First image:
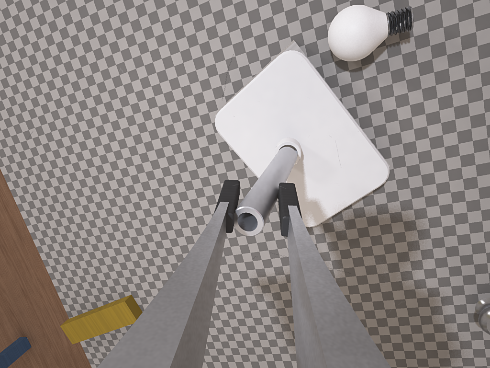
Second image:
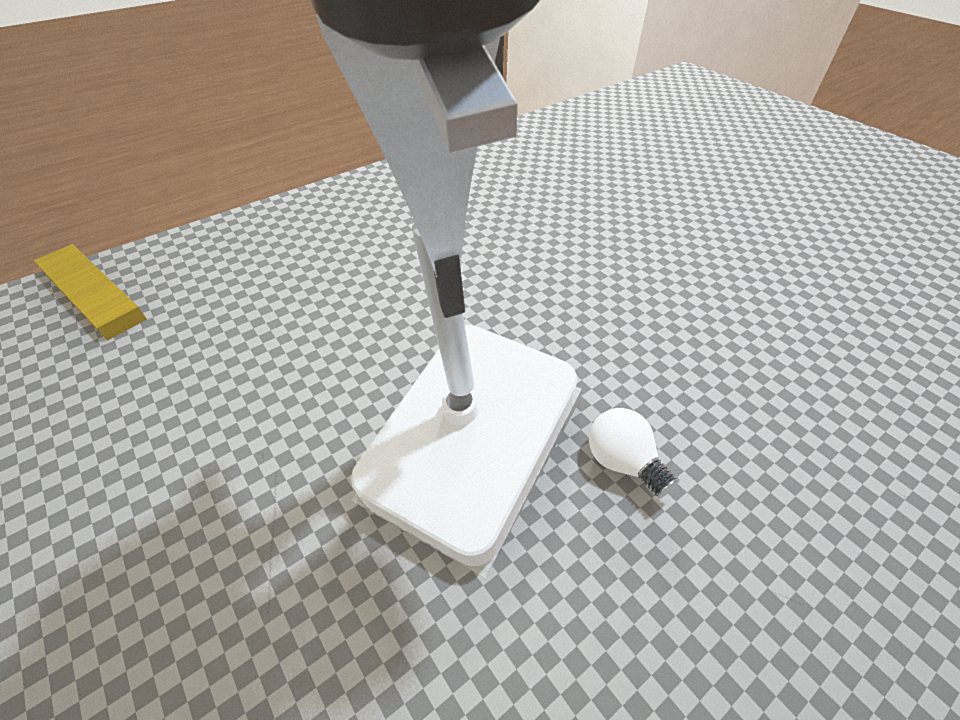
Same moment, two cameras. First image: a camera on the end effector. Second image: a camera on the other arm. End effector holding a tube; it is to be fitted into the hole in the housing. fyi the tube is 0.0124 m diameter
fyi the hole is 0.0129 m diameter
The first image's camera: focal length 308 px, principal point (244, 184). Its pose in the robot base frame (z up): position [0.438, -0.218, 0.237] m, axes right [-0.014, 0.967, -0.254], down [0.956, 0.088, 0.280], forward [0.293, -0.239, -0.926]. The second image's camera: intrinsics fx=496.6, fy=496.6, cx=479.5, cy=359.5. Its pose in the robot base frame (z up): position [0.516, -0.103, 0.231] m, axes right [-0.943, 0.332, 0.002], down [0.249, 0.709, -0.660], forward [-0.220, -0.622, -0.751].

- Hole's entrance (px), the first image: (287, 154)
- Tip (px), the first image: (287, 156)
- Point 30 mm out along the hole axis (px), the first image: (285, 170)
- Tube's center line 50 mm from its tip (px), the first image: (269, 186)
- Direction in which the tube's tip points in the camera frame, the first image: [0.29, -0.36, 0.89]
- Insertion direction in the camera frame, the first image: [0.17, -0.38, 0.91]
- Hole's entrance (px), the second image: (459, 399)
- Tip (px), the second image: (461, 385)
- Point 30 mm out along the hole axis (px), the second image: (452, 364)
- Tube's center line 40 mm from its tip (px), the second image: (449, 323)
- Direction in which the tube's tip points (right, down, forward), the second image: [0.09, 0.66, 0.74]
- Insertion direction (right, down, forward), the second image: [0.06, 0.57, 0.82]
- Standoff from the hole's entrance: 11.6 mm
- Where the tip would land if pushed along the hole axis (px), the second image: (463, 398)
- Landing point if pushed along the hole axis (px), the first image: (287, 151)

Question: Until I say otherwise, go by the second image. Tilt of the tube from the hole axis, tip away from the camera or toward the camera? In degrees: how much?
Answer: Toward, 7°

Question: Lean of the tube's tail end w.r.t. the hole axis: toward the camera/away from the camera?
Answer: Away
